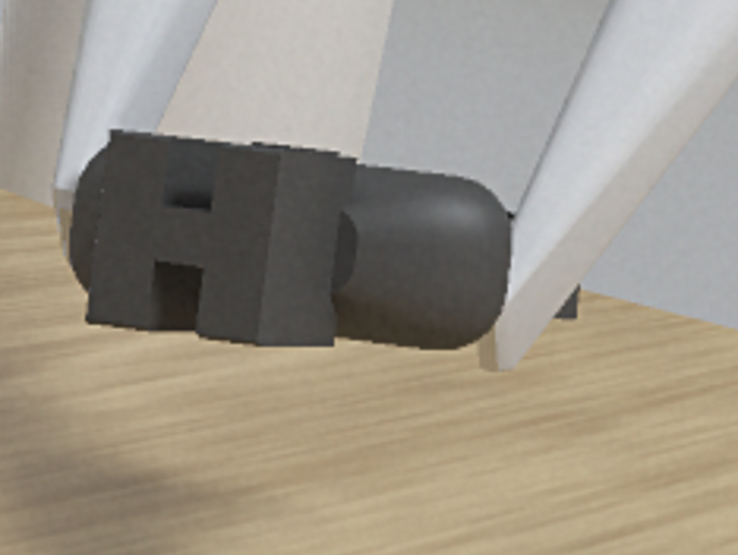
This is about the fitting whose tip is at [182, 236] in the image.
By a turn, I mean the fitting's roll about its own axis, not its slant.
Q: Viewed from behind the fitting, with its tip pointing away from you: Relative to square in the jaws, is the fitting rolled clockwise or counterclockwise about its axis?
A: clockwise
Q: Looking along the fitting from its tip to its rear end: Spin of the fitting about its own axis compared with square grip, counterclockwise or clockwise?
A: counterclockwise
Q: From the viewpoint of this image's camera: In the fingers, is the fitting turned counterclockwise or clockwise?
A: counterclockwise
